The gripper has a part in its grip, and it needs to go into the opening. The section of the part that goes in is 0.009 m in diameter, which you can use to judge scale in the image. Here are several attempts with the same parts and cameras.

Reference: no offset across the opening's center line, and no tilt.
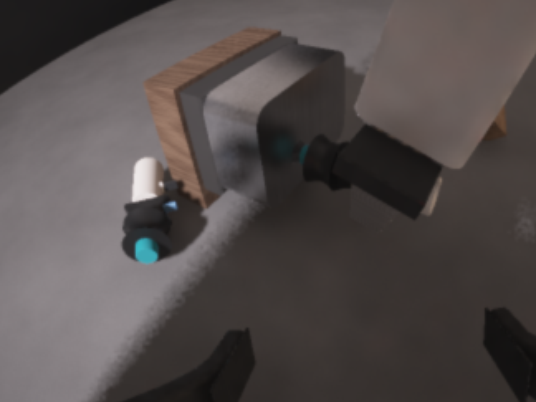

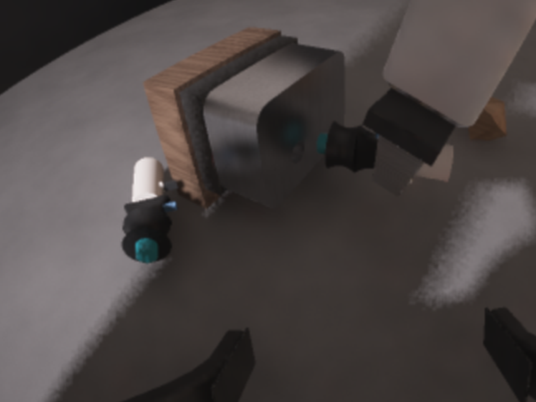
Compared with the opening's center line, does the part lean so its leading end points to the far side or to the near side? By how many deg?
Near side, 9.9°
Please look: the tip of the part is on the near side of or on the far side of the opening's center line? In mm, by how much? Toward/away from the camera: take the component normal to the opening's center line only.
Far side, 7.1 mm
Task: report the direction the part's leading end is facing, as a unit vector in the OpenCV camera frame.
[-0.97, -0.16, 0.19]

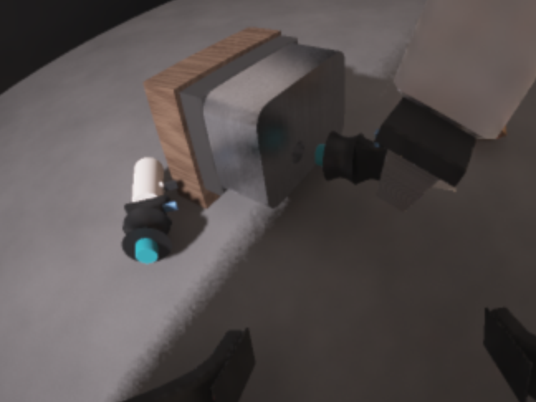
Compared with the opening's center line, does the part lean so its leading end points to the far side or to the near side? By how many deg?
Near side, 4.5°
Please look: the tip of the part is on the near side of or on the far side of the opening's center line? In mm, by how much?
Far side, 0.3 mm
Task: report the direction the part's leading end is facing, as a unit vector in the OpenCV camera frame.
[-0.95, -0.12, 0.28]

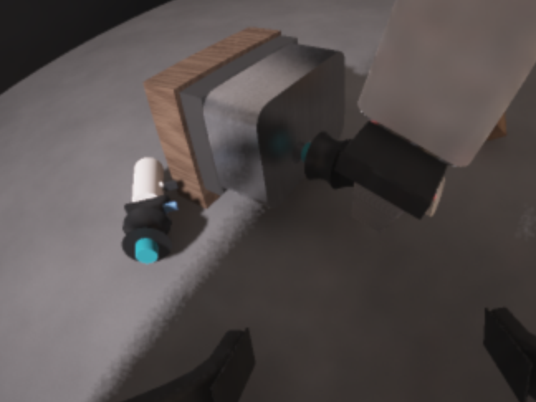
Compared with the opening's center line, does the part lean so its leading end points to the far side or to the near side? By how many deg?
Far side, 1.3°
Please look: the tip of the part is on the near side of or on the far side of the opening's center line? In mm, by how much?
Near side, 1.3 mm
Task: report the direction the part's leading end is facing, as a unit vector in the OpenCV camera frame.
[-0.87, -0.31, 0.38]

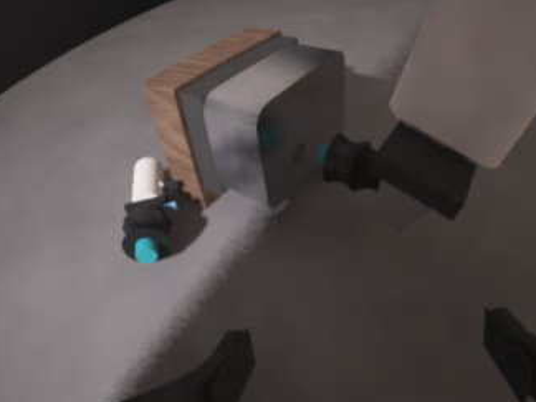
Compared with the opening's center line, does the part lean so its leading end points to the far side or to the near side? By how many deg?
Near side, 0.7°
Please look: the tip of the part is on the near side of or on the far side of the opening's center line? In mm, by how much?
Near side, 0.6 mm
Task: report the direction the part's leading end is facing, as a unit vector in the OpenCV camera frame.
[-0.89, -0.29, 0.35]

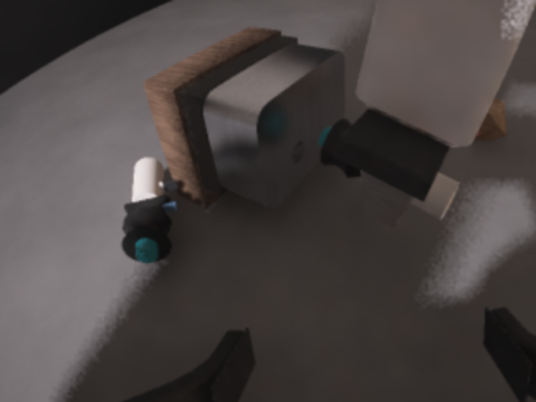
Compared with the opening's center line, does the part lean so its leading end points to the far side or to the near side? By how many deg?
Far side, 1.2°
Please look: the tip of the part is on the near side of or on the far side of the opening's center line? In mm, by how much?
Near side, 1.0 mm
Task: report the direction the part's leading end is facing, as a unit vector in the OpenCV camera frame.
[-0.82, -0.45, 0.36]

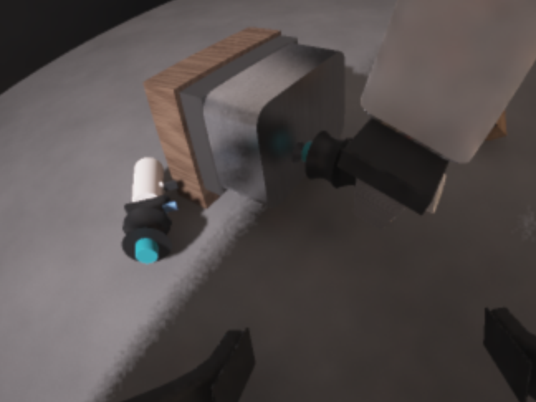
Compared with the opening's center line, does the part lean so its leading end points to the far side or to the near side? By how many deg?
0.0°
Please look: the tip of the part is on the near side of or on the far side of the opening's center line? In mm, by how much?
Near side, 1.2 mm
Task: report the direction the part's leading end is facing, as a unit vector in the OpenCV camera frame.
[-0.89, -0.29, 0.36]
